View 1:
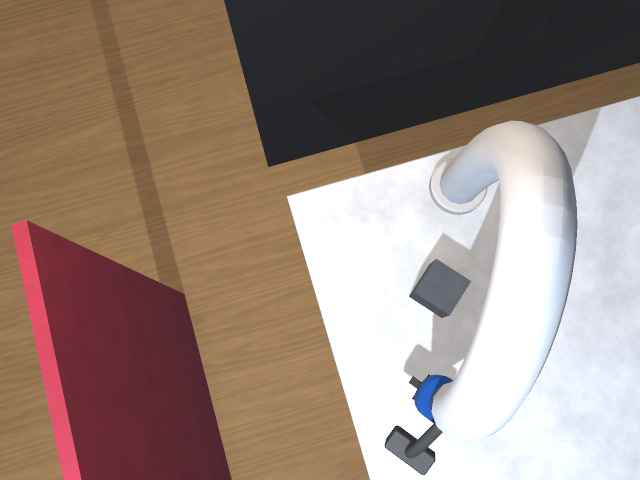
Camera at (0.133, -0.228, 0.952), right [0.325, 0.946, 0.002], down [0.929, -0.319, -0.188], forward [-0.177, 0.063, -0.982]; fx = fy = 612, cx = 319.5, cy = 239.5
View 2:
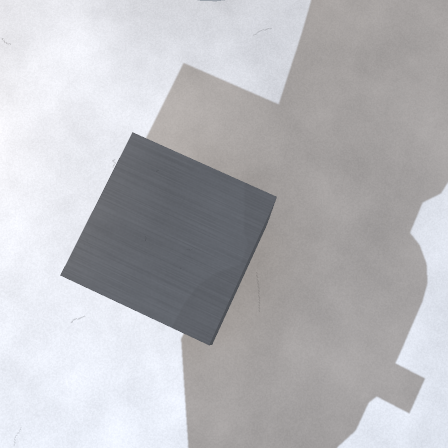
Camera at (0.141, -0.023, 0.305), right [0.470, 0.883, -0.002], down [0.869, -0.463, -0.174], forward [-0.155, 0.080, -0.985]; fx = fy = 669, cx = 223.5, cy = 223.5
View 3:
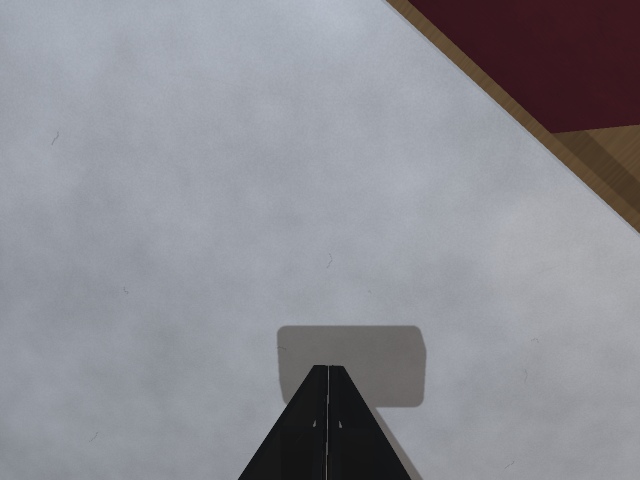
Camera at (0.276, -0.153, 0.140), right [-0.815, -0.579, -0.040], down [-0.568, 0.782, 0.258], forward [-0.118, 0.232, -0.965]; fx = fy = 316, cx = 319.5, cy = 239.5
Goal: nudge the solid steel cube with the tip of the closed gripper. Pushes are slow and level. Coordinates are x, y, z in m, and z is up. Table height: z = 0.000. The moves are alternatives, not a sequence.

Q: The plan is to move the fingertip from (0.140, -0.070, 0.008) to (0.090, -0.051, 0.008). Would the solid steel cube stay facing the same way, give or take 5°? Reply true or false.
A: false

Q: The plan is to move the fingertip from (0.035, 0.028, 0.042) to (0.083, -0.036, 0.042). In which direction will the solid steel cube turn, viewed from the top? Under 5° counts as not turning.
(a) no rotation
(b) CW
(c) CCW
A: c

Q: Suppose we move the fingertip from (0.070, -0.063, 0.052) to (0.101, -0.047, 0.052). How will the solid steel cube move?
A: It slides, and turns counterclockwise by about 20° (seen from above).

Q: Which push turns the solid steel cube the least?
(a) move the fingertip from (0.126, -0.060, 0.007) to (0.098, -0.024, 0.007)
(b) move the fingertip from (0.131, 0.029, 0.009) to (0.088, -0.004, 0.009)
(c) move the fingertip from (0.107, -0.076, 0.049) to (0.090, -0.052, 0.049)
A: (a)

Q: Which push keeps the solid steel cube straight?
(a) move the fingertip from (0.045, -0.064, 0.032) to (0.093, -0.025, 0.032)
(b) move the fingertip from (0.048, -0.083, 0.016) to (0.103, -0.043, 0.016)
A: (a)
